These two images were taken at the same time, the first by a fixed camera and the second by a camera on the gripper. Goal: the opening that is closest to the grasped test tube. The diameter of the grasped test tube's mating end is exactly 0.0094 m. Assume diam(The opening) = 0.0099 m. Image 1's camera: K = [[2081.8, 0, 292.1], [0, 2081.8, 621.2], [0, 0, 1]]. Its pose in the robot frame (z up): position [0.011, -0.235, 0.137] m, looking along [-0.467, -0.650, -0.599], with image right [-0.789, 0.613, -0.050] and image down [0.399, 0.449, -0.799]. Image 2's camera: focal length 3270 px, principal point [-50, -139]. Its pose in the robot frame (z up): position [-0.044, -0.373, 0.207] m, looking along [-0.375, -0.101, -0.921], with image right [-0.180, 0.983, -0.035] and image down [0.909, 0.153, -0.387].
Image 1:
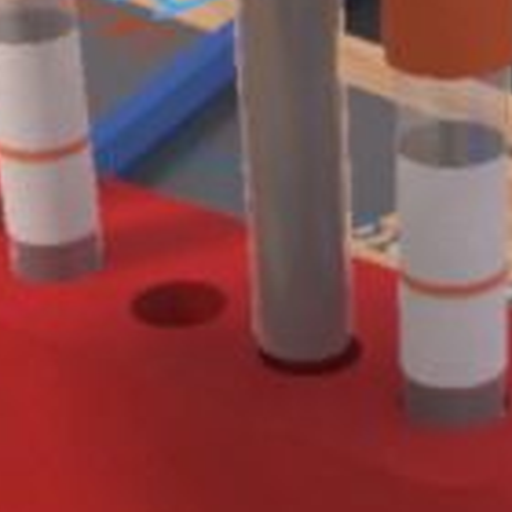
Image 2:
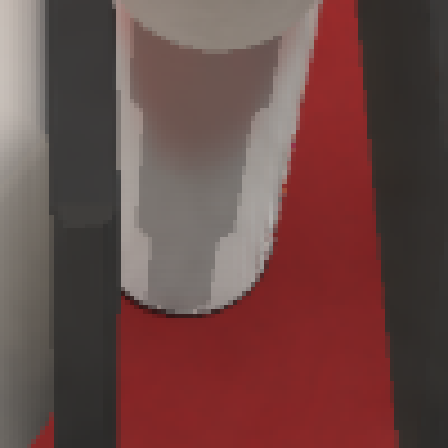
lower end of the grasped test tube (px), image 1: [305, 338]
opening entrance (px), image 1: [310, 350]
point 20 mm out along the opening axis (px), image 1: [300, 155]
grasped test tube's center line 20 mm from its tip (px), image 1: [294, 141]
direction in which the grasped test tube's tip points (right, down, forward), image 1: [0.05, 0.80, 0.60]
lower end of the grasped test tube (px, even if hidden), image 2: [184, 231]
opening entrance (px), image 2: [182, 227]
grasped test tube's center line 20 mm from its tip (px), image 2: [197, 110]
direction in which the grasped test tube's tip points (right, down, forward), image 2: [0.03, 0.39, 0.92]
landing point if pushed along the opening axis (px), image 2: [183, 239]
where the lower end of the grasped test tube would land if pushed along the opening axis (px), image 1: [305, 353]
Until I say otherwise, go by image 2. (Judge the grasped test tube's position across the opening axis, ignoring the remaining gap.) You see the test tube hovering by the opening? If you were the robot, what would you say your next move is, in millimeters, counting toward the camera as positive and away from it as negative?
-0.6 mm
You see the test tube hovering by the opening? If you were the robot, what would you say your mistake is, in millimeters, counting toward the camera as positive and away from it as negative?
+0.6 mm
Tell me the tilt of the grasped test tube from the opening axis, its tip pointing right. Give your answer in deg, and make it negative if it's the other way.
0
